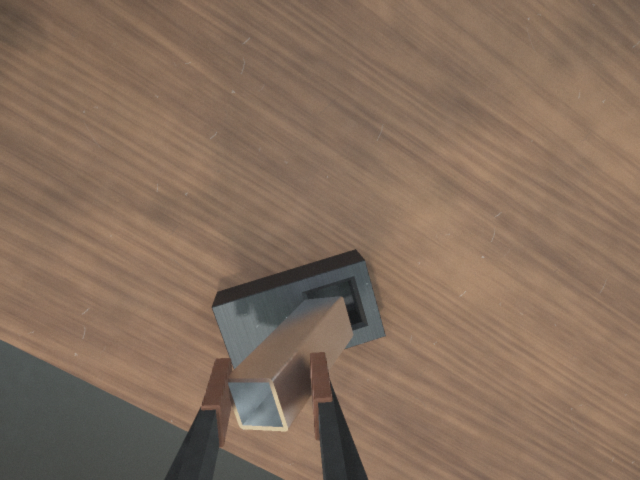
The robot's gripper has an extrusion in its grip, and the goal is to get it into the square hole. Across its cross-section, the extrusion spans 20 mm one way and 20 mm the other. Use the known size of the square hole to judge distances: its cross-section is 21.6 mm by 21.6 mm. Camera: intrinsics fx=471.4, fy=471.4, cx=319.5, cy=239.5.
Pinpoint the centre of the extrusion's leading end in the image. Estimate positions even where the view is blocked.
(328, 318)
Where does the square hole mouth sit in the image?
(335, 309)
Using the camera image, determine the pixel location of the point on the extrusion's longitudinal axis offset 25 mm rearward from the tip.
(304, 346)
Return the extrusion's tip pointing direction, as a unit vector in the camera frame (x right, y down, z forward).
[0.40, -0.31, 0.86]
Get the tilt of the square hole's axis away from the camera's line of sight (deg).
21 degrees
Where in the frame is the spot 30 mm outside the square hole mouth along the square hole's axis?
(345, 334)
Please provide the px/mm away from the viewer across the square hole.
2.0
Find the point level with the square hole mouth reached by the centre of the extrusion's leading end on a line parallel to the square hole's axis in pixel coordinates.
(326, 312)
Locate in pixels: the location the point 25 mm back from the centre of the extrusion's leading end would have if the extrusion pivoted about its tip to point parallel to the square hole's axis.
(335, 340)
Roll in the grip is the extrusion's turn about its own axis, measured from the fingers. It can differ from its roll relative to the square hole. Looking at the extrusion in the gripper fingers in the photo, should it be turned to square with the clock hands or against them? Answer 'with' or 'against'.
with
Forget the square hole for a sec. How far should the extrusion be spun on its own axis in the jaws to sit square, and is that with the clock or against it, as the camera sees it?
15 degrees with the clock
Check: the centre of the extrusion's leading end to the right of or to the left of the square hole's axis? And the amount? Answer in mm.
Left, 4.5 mm
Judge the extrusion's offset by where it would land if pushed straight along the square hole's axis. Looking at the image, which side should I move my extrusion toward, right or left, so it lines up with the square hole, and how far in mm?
Right, 4.5 mm
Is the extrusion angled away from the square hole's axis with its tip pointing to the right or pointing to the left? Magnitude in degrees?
Right, 30 degrees
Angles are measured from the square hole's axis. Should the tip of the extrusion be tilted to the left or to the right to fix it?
The tip should be tilted to the left.
